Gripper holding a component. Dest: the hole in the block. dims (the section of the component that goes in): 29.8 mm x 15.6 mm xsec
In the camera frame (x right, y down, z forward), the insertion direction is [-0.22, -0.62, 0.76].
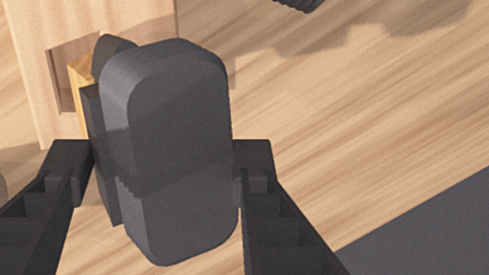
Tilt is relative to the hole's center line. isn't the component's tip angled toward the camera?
no
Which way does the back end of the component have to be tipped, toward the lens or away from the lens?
Away from the lens
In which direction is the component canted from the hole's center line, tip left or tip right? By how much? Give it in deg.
Left, 17 degrees
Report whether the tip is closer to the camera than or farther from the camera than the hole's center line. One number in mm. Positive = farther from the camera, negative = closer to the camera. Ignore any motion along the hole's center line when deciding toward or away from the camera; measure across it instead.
-2.8
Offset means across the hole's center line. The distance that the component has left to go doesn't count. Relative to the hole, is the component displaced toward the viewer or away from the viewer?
Toward the viewer
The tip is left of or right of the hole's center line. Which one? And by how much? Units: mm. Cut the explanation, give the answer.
Right, 4.3 mm
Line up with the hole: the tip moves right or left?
Left
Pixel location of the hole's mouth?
(81, 80)
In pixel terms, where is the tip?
(97, 92)
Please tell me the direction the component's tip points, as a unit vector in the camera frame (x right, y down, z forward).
[-0.48, -0.37, 0.79]
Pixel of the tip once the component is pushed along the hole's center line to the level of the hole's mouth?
(94, 70)
